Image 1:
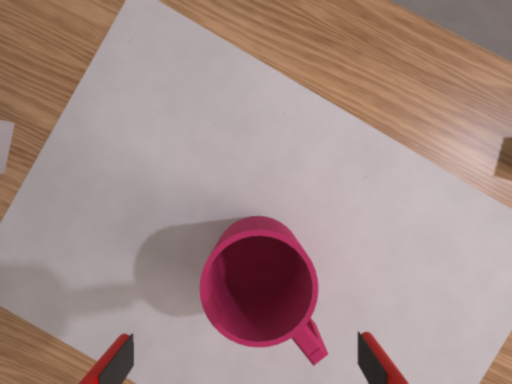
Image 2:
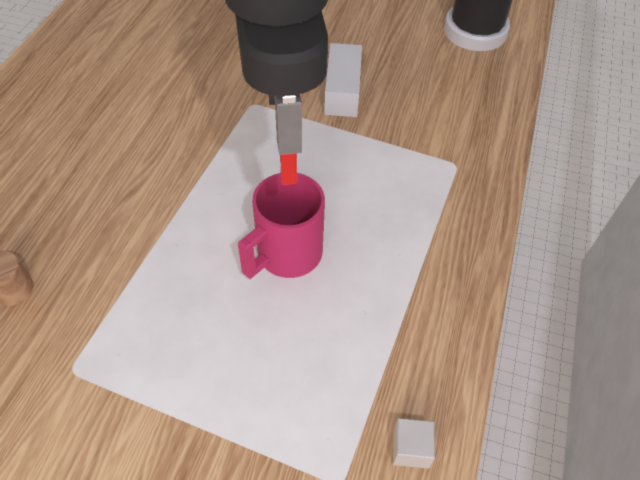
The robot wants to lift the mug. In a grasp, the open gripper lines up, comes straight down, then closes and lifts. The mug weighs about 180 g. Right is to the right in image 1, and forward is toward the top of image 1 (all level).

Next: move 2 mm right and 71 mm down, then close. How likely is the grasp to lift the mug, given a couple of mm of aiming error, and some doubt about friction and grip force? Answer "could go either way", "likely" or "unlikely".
unlikely

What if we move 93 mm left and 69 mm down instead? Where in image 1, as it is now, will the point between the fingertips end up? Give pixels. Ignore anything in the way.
(85, 297)

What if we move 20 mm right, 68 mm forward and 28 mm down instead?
(290, 177)
